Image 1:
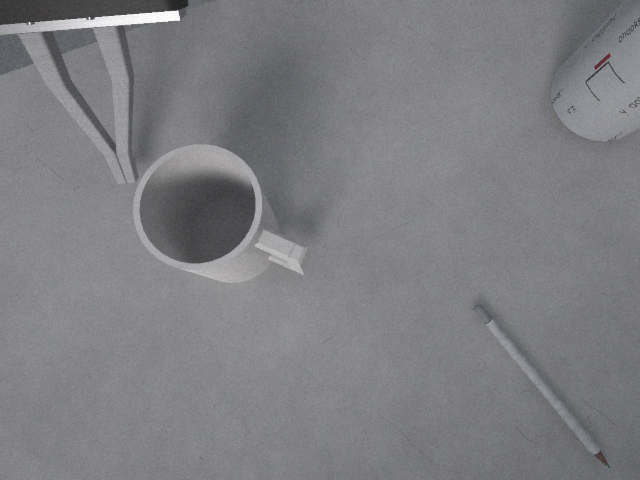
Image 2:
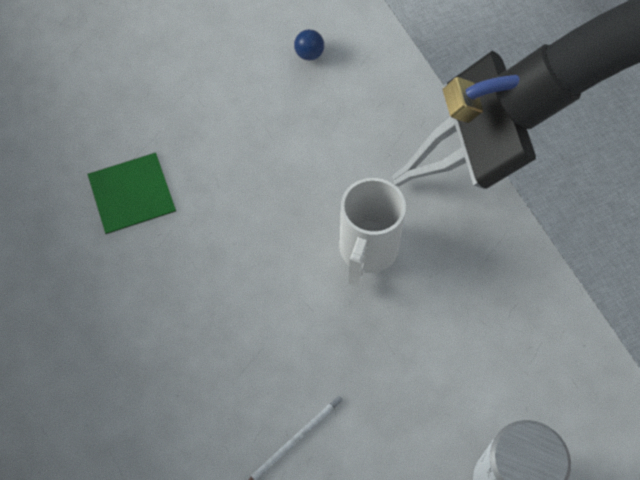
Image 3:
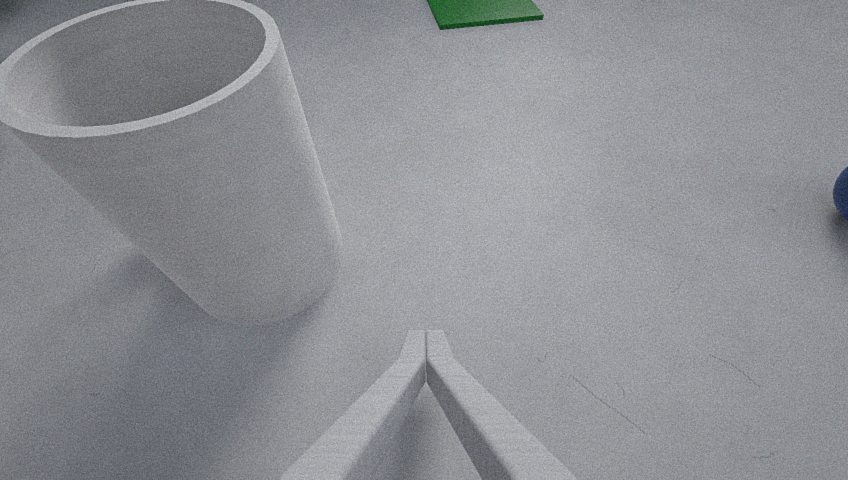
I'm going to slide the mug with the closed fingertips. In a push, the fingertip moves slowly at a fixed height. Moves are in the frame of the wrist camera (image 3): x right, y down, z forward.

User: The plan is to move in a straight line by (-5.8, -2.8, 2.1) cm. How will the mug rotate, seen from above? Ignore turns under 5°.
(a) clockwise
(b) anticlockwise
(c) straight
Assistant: c

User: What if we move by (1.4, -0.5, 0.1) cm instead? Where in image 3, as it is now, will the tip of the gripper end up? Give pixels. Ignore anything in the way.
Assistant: (464, 327)

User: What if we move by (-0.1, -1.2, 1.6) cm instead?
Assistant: (423, 300)

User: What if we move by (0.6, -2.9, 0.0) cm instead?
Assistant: (442, 263)

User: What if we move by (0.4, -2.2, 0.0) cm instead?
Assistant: (435, 280)
